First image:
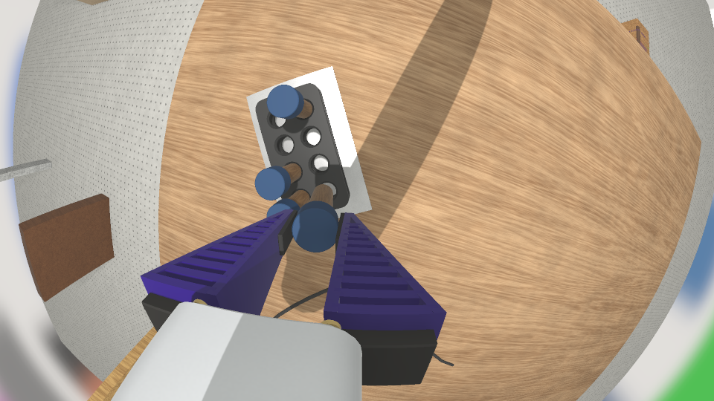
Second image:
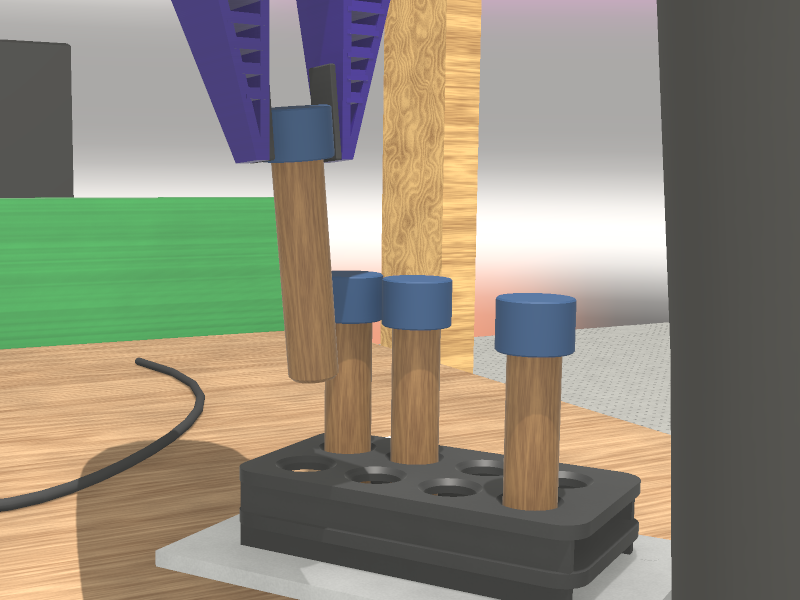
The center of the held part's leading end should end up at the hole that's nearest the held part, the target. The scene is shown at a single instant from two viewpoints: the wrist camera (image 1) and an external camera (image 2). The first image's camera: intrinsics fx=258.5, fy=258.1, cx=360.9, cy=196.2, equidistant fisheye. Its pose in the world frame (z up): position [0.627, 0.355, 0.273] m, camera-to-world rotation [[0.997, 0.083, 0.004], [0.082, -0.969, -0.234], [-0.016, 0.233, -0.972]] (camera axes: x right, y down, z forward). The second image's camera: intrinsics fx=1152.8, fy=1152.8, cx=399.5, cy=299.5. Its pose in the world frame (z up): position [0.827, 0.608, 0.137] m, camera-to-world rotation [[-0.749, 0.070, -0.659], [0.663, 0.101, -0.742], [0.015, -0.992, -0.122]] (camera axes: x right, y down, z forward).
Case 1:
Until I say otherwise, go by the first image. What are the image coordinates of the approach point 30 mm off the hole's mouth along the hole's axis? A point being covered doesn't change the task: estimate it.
[322, 199]

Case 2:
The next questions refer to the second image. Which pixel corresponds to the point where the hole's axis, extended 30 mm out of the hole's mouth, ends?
[306, 377]

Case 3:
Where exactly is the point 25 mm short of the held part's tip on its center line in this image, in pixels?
[308, 305]

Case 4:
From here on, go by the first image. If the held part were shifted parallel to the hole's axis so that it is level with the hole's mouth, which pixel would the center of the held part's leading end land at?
[328, 186]

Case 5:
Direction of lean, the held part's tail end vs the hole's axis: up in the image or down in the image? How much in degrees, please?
1° up

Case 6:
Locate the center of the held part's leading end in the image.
[323, 193]

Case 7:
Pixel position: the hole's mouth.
[327, 191]

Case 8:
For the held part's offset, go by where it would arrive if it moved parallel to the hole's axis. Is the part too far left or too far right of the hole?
right

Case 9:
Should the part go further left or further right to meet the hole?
left

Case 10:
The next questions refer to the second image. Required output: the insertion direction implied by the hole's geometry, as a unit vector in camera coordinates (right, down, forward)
[-0.01, 0.99, 0.12]

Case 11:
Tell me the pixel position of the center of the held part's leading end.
[313, 377]

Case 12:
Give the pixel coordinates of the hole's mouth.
[306, 463]

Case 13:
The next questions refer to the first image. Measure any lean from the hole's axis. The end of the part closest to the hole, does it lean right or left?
It leans left.

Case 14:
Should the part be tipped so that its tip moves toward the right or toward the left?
Its tip should move toward the right.

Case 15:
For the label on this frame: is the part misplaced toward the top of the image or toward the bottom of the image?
Top

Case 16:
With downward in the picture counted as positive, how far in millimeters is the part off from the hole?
-5.1 mm

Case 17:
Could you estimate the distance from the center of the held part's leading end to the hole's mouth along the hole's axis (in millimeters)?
30.9

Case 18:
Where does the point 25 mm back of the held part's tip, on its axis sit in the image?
[321, 200]

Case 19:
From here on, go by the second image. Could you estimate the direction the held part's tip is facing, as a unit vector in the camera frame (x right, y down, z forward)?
[0.06, 0.98, 0.21]

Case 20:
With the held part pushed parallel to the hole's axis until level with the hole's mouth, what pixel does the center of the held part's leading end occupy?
[313, 467]

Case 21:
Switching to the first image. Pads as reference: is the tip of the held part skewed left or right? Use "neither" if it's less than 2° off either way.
left

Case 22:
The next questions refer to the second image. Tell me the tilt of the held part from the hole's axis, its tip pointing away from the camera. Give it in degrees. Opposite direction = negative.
5

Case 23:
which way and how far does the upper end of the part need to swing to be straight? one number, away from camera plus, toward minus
+5°
